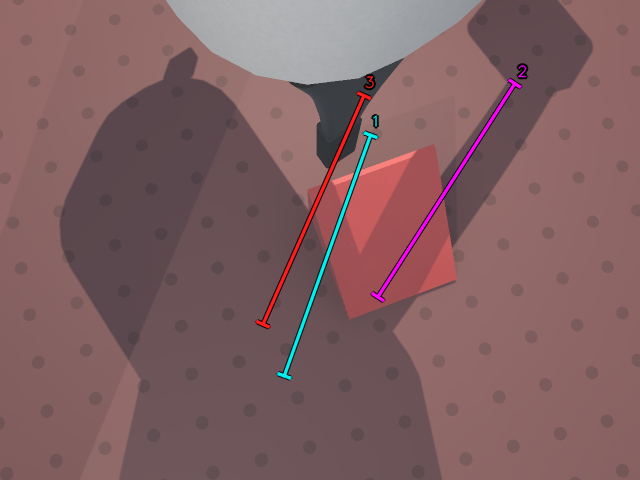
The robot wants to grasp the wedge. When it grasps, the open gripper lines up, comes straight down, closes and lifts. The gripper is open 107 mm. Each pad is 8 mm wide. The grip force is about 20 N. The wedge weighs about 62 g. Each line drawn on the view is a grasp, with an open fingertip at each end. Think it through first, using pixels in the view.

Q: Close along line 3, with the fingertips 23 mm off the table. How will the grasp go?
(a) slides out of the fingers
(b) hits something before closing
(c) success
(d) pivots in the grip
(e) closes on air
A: Open fingertips: (263, 324) and (363, 95)
Way in: clear.
The fingers overlap it by 23 mm from their tips.
They meet a corner or a slope.
That's too steep for friction to hold.
Answer: a
